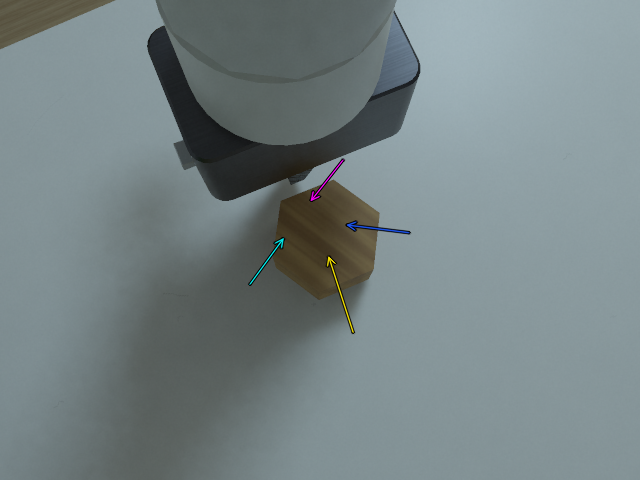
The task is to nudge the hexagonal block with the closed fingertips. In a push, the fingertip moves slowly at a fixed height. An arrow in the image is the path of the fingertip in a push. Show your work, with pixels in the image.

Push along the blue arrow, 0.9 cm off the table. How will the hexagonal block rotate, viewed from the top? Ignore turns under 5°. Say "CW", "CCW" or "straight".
Center of mass: [326, 241]
Path: [409, 232] to [347, 225]
Looking along the push, its line passes 1.3 cm right of the center of mass.
Pushing on the right turns it counterclockwise.
Answer: CCW
